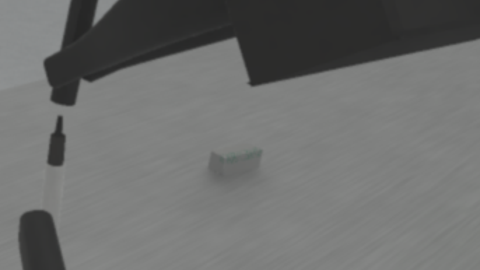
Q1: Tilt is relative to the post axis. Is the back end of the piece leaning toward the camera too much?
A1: No
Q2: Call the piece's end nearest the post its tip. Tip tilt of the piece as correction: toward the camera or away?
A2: As correction, the tip should be tilted 5° away from the camera.
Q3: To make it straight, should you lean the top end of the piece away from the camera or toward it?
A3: toward
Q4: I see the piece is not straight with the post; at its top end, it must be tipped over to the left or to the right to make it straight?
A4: It must be tipped to the left.
